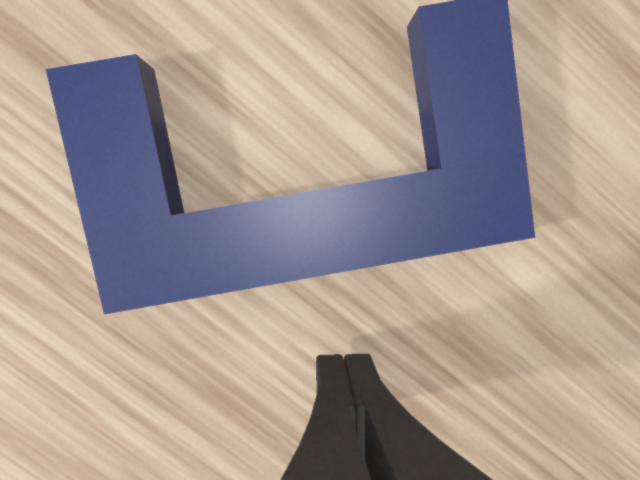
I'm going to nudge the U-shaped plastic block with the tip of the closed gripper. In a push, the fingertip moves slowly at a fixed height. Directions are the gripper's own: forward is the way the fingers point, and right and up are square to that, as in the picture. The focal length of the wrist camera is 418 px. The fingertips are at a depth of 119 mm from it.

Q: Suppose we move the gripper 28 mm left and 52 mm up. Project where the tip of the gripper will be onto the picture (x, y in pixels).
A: (237, 206)

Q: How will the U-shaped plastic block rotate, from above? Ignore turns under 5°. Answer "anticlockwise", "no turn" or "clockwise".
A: clockwise

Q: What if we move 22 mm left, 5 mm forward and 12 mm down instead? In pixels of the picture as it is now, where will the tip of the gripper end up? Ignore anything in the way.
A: (268, 419)
